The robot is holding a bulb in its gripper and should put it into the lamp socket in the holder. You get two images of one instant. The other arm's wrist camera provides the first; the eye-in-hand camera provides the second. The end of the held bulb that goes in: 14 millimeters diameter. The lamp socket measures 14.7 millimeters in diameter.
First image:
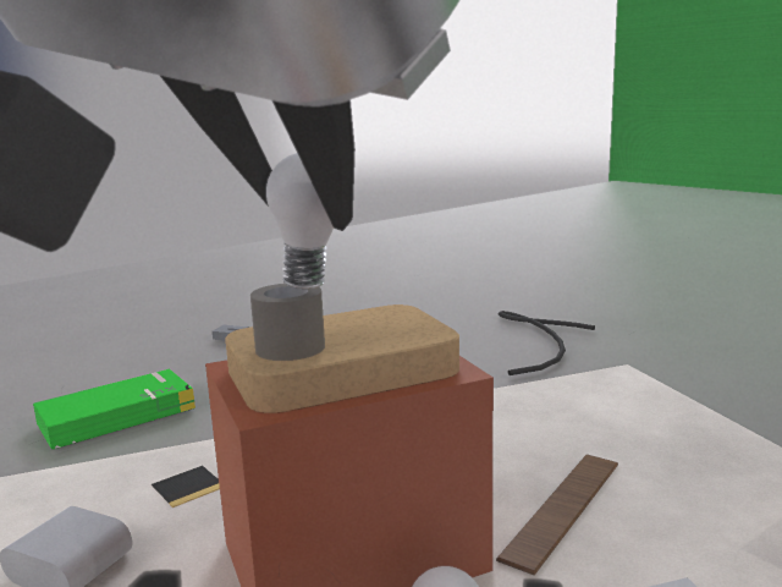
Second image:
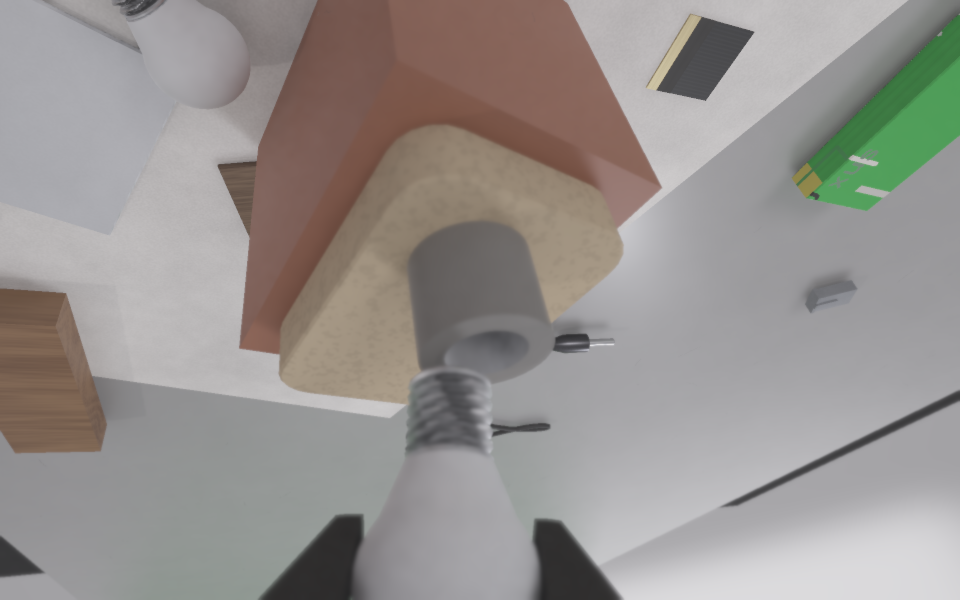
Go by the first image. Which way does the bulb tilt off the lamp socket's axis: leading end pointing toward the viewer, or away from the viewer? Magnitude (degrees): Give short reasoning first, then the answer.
If it were straight, the bulb would be seen about 75° from end-on
It's seen about 69° from end-on
Its back end leans 75 - 69 = 6° toward the viewer, so its leading end points away from the viewer
So: away, 6°

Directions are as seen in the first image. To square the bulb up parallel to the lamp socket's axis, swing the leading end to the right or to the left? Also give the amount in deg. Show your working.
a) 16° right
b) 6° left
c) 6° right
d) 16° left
Leading end at [303, 282]
30 mm back along its center line: [307, 192]
If it were straight, that would be at [297, 190]
The difference has a component of 9.9 px to the right
At about 3.2 px/mm, that's 9.9 / 3.2 = 3.1 mm
Its back end leans asin(3.1 / 30) = 6° that way, so its leading end points to the left
So: c

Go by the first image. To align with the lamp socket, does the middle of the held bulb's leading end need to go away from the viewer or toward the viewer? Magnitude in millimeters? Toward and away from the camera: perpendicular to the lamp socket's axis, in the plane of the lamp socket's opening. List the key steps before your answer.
The first image: leading end at [303, 282], lamp socket at [286, 292]
The second image: leading end at [450, 384], lamp socket at [487, 353]
Let g be the gap along the axis, d the offset away from the first image's camera, and s the offset to the right in the first image
s ≈ 6.0 mm
In the first image it looks 2.9 mm out along the axis: 0.97 g + 0.26 d = 2.9
In the second image it looks -7.0 mm across the axis (right is positive): 0.58 d - 0.82 s = -7.0
Solving: g = 4.0 mm, d = -3.6 mm
So: away, 3.6 mm
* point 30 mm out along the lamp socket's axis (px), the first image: [278, 202]
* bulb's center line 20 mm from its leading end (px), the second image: [448, 507]
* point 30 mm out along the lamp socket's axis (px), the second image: [524, 538]
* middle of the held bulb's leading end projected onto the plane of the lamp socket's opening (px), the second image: [447, 363]
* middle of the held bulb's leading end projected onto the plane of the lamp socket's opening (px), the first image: [304, 293]

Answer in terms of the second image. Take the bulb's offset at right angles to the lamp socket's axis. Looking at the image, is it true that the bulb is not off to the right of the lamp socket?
Yes

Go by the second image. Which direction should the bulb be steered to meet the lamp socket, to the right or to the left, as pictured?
It should be steered to the right.

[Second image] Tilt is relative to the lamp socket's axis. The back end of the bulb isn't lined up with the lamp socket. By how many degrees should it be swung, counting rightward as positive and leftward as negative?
+9°
